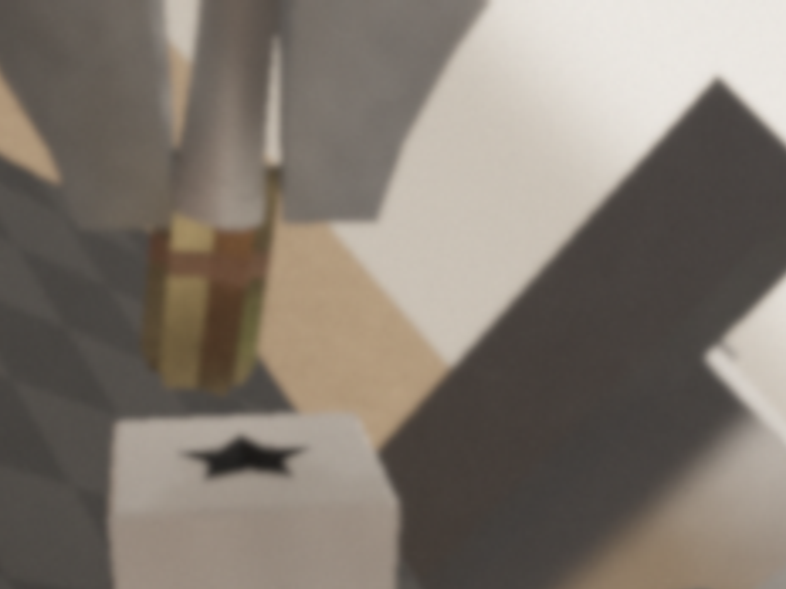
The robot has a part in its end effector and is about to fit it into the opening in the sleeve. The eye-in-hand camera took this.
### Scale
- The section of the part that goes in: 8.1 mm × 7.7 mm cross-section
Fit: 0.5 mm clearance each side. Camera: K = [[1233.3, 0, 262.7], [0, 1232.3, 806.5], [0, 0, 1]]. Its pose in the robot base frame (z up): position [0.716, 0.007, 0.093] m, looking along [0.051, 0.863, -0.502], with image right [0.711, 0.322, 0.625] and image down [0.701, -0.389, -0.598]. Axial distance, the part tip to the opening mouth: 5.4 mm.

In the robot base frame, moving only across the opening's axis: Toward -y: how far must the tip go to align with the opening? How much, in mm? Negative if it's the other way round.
-0.6
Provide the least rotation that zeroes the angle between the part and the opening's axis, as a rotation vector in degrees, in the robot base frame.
[4, -8, 1]
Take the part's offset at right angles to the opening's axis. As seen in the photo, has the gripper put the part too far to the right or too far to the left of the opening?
It has put it too far to the left.
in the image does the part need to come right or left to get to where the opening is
right
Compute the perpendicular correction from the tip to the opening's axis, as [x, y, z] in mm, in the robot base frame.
[2.5, 0.6, 2.1]
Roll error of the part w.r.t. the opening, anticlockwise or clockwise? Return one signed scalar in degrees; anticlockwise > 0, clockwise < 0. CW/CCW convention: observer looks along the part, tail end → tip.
-3
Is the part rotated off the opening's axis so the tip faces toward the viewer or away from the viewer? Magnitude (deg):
1 deg toward
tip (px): (195, 380)
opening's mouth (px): (244, 457)
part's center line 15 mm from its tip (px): (223, 138)
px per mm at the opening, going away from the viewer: 4.8
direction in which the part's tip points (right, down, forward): [-0.15, 0.82, 0.55]
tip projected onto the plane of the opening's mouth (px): (199, 456)
